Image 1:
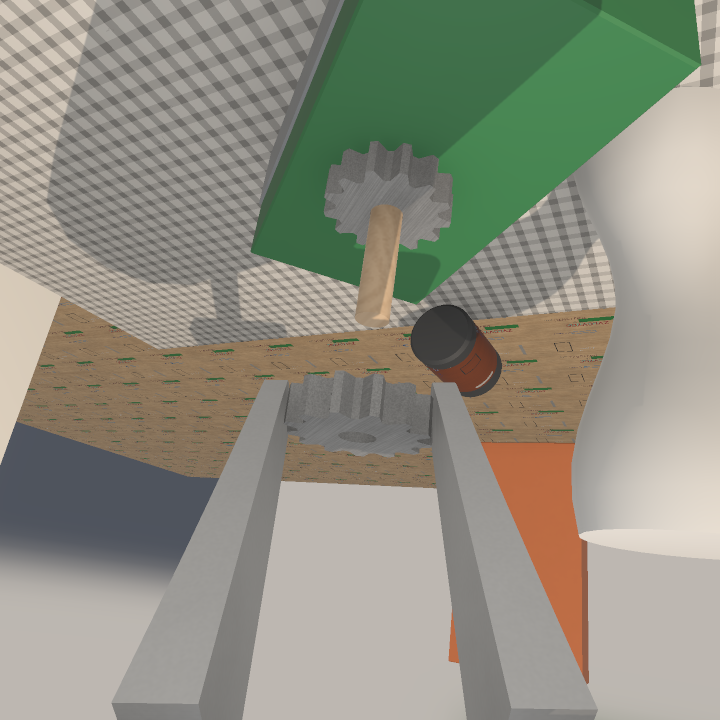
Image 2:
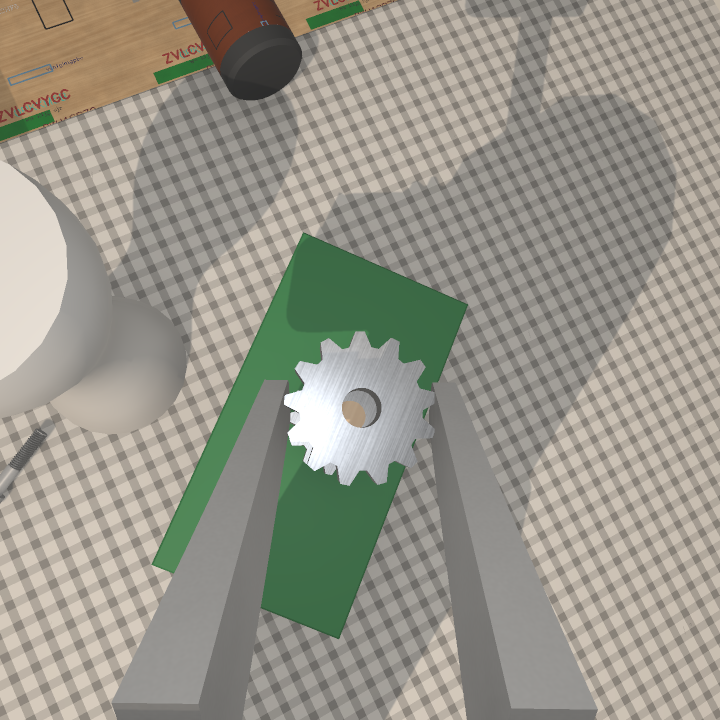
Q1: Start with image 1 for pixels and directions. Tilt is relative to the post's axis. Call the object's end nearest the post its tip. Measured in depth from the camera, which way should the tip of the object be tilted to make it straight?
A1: Toward the camera

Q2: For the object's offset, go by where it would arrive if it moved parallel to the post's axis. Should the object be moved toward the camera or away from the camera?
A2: toward the camera

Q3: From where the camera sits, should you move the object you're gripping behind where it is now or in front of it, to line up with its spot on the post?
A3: In front

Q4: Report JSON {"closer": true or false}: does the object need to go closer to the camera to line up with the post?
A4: {"closer": true}
